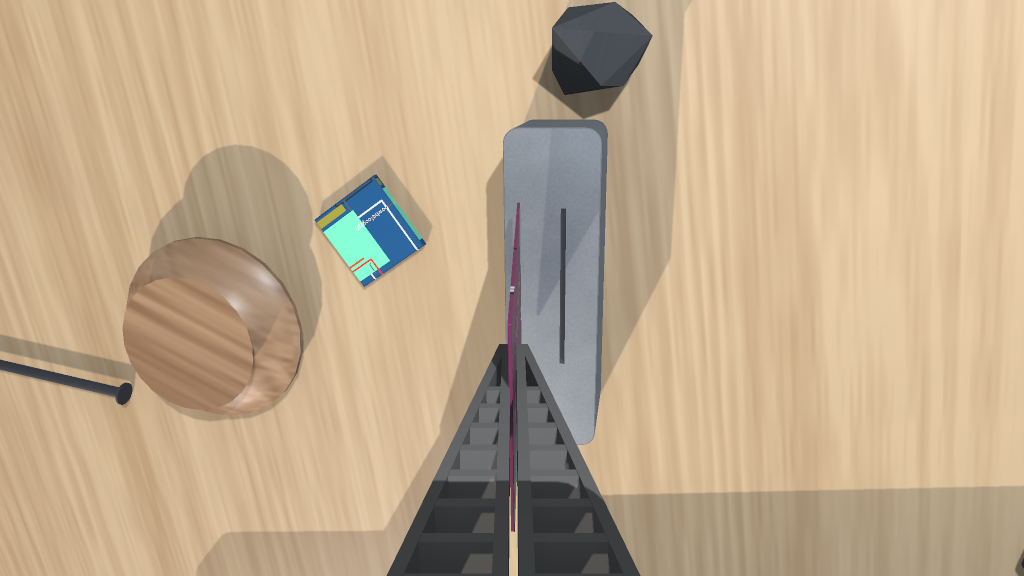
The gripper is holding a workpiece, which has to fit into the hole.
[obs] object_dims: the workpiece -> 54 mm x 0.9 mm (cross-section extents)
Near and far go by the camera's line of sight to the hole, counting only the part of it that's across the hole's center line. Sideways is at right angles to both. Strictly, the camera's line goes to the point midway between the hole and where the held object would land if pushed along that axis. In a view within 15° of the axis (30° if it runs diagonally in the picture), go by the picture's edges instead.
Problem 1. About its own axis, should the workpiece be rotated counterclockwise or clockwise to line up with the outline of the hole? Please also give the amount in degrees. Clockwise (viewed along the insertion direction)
counterclockwise, 1 degree
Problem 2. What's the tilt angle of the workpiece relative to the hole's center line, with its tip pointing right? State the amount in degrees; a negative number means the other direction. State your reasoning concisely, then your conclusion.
Tip at (519, 281)
50 mm back along its center line: (515, 355)
If it were straight, that would be at (488, 335)
The difference has a component of 33.4 px right
At about 3.81 px/mm, that's 33.4 / 3.81 = 8.8 mm
Its tail end leans asin(8.8 / 50) = 10° that way, so its tip points left
Answer: -10
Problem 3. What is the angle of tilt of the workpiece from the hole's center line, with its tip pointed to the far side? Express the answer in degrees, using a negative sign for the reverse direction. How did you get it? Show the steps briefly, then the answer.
Tip at (519, 281)
50 mm back along its center line: (515, 355)
If it were straight, that would be at (488, 335)
The difference has a component of 7.4 px to the far side
At about 3.48 px/mm, that's 7.4 / 3.48 = 2.1 mm
Its tail end leans asin(2.1 / 50) = 2° that way, so its tip points to the near side
Answer: -2
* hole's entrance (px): (562, 288)
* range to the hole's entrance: 24.6 cm
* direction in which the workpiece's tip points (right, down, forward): [0.03, -0.40, 0.91]
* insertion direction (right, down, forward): [0.17, -0.30, 0.94]
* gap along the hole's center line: 10.0 mm
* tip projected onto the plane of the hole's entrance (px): (524, 273)
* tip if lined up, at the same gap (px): (559, 297)
